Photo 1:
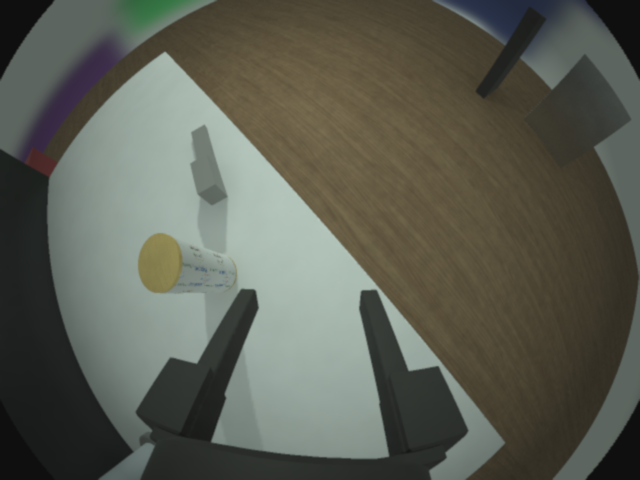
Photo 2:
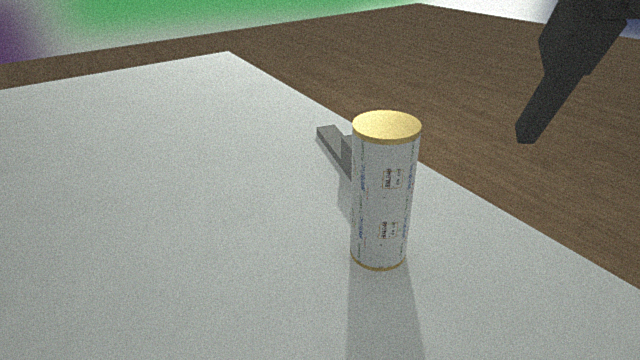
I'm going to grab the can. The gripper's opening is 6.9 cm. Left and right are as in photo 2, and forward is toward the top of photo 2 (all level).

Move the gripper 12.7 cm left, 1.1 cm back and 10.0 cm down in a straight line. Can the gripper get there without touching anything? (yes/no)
yes
